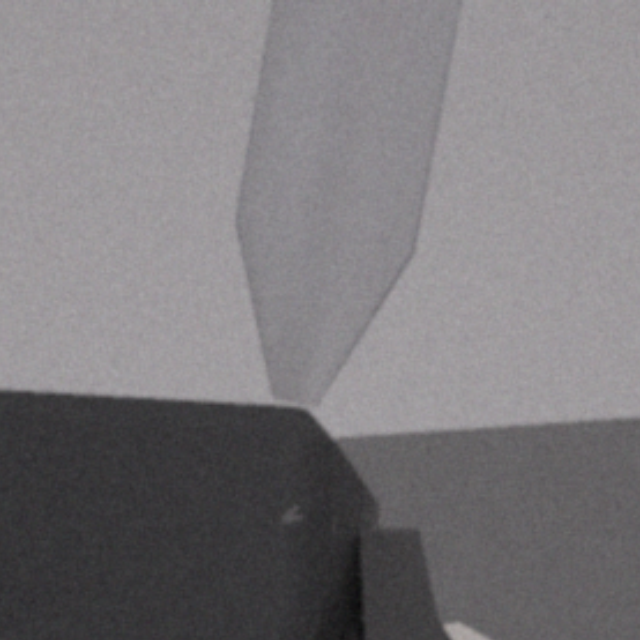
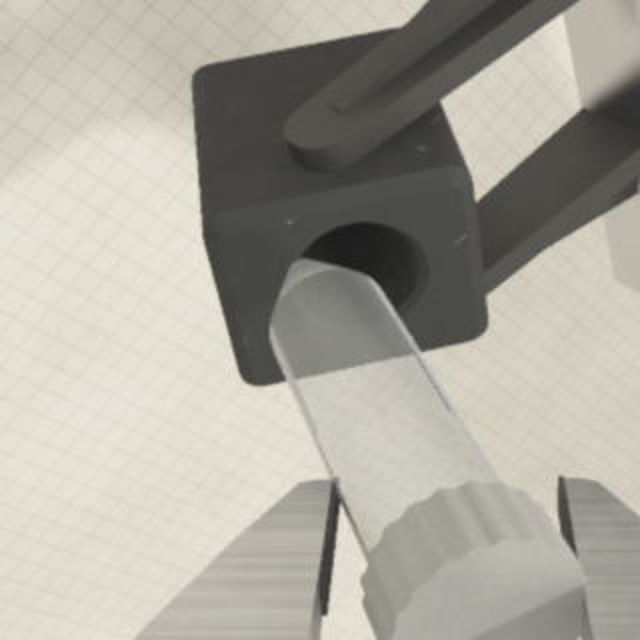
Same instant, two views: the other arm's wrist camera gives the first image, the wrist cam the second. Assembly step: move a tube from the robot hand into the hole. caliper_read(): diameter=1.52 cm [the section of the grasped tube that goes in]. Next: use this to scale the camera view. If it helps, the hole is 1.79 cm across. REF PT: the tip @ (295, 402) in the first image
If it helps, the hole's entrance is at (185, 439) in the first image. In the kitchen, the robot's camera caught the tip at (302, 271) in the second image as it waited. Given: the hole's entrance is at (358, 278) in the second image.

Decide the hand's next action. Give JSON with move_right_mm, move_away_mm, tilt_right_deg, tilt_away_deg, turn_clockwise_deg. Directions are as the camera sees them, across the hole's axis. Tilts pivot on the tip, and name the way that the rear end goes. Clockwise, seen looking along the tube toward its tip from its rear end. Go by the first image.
{"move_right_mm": -8.6, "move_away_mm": -5.7, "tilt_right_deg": -5, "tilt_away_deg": 11, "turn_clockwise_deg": 0}
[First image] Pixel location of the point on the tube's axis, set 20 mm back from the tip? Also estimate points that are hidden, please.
(338, 160)
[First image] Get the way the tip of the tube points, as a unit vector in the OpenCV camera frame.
[-0.18, 0.97, 0.15]
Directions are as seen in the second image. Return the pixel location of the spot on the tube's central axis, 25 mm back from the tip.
(356, 373)
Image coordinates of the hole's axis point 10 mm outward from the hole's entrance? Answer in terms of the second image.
(370, 324)
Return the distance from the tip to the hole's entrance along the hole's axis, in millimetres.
5.0
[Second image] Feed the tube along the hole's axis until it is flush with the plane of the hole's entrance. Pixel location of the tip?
(298, 249)
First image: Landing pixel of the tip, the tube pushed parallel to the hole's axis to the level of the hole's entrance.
(289, 461)
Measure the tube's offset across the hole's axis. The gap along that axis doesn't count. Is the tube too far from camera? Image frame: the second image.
No
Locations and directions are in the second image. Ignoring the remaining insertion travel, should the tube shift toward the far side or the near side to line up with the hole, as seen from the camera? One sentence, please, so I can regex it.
It should shift toward the far side.
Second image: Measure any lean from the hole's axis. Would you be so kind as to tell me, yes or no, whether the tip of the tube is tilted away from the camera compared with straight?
Yes
